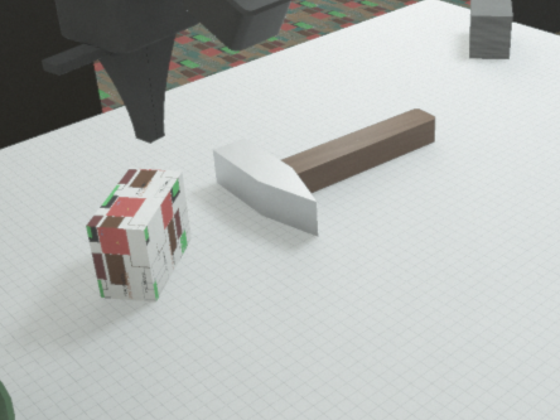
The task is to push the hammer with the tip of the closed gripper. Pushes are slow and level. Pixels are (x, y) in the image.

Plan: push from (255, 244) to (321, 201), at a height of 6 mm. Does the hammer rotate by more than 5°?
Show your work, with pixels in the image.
In the image, it goes mostly right.
The center of mass is at (271, 179). Projected to the push's height, it's at (271, 188).
The push's line passes below the center of mass.
Pushing right, below the center of mass, turns it counterclockwise.
Answer: Yes
